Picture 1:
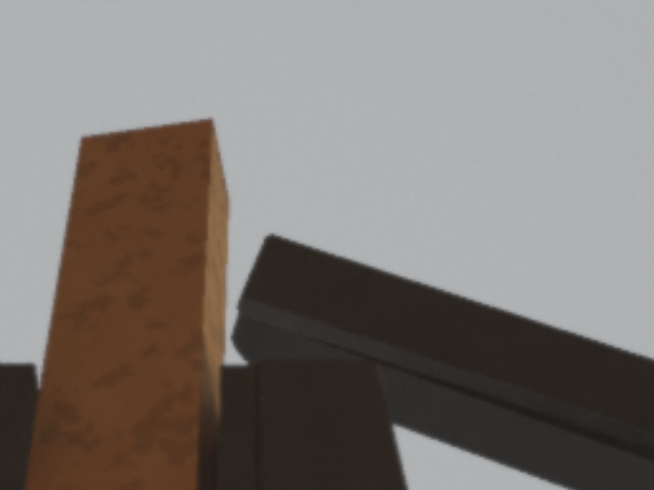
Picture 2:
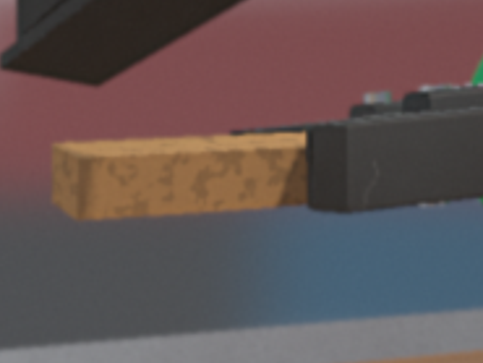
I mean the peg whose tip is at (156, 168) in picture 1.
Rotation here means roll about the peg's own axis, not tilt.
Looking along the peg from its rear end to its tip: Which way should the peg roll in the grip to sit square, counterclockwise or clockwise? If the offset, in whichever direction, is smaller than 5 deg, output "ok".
clockwise
